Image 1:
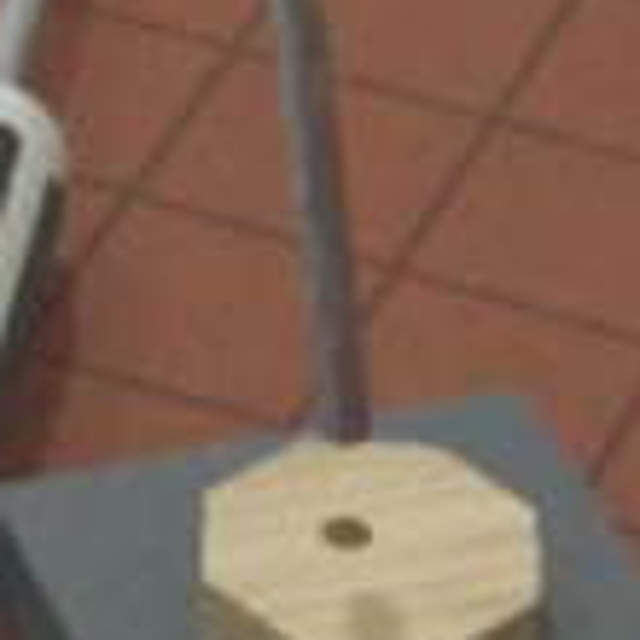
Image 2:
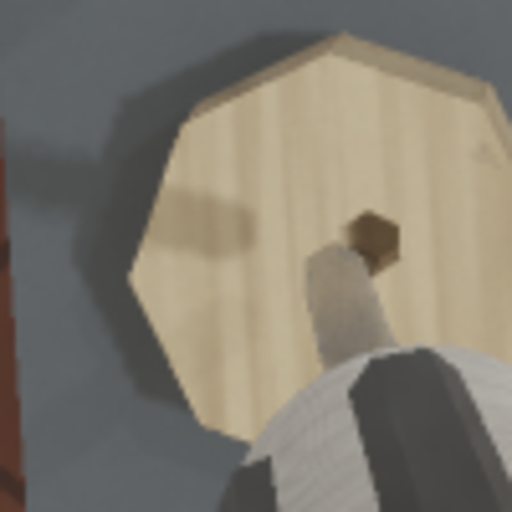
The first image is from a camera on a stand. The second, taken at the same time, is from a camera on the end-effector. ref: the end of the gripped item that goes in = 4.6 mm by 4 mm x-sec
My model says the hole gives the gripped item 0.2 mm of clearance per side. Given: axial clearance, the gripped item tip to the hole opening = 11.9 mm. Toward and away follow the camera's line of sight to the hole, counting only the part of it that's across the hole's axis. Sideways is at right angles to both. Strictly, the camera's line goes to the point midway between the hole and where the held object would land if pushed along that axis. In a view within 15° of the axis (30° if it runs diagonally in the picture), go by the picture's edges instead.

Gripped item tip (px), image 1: [349, 436]
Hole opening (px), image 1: [346, 533]
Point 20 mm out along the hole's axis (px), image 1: [362, 352]
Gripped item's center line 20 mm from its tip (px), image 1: [325, 236]
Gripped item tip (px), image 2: [333, 273]
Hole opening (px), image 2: [369, 244]
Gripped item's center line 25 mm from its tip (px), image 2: [351, 331]
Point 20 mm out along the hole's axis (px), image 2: [335, 322]
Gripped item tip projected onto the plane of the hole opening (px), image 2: [353, 229]
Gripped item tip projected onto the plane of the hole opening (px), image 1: [339, 543]

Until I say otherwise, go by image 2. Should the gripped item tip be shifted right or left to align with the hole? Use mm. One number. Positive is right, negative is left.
+1.5

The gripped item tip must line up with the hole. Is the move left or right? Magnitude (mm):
1.5 mm right

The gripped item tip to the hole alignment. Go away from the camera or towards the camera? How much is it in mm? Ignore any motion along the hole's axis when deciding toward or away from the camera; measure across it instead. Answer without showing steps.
0.5 mm away

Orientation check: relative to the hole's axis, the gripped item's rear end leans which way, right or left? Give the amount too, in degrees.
6 degrees right

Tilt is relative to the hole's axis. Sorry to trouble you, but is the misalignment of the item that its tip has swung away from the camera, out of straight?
Yes

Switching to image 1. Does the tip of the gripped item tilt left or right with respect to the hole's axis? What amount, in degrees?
10 degrees right

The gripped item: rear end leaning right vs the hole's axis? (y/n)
No
